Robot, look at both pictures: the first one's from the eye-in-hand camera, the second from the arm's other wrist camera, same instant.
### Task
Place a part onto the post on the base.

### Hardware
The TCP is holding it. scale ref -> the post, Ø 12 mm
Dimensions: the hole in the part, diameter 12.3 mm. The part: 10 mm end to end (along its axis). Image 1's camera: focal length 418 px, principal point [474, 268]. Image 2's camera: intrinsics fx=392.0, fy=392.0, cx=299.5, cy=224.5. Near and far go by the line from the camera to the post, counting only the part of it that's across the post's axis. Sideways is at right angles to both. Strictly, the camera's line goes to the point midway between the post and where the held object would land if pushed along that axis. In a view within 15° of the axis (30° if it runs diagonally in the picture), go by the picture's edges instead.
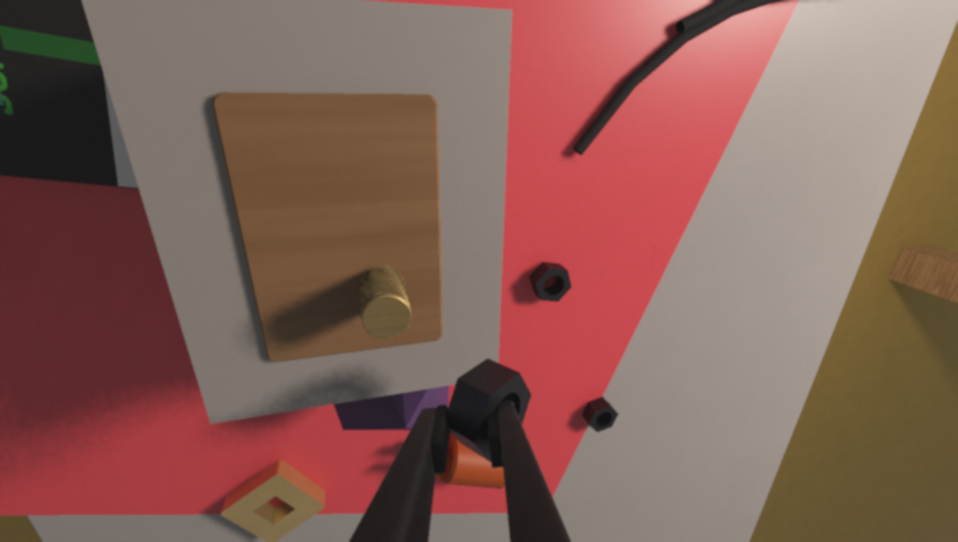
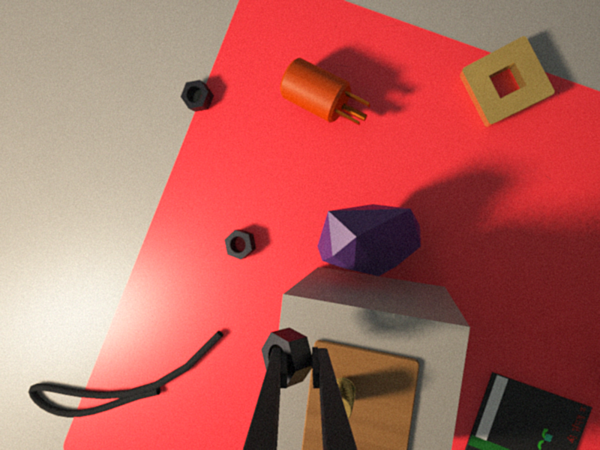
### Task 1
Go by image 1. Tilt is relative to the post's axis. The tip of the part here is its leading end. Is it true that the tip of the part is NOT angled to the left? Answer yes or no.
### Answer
no
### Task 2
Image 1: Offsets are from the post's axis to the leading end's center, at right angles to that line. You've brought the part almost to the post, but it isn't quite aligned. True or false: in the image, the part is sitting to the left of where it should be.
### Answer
False
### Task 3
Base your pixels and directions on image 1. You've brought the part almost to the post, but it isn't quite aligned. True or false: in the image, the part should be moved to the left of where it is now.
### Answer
True
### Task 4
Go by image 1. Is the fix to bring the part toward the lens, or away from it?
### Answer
Toward the lens, 26.3 mm.
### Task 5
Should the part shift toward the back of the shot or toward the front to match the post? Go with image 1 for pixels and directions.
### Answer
Toward the front
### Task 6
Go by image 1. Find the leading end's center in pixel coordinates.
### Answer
[473, 399]
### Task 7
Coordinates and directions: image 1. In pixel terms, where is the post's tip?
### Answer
[387, 318]
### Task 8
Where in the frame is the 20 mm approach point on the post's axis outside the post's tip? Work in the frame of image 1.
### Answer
[394, 368]
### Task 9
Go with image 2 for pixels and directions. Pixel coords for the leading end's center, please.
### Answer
[296, 353]
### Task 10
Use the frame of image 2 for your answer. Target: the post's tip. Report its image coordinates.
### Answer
[337, 409]
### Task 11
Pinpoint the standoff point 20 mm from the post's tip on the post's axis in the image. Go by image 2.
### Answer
[330, 436]
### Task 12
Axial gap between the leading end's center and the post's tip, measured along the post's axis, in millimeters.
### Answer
6.2 mm
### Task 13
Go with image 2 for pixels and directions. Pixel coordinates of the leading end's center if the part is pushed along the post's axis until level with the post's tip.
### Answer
[300, 348]
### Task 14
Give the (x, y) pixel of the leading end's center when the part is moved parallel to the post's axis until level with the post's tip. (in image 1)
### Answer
[467, 384]
